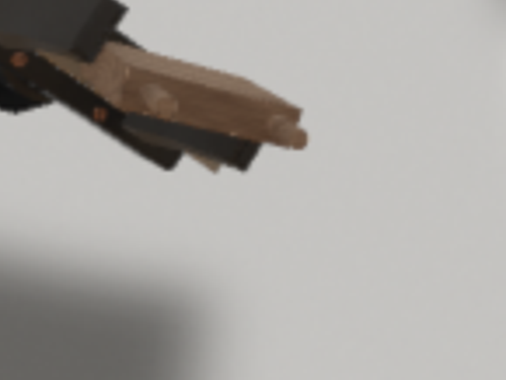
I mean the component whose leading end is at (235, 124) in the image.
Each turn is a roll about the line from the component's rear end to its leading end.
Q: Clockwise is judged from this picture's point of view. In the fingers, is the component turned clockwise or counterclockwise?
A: counterclockwise

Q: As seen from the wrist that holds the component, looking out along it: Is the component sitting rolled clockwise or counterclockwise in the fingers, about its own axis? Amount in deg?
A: clockwise, 20 degrees

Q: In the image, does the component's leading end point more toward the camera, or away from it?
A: toward

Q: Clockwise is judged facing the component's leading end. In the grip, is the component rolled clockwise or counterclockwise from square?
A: counterclockwise
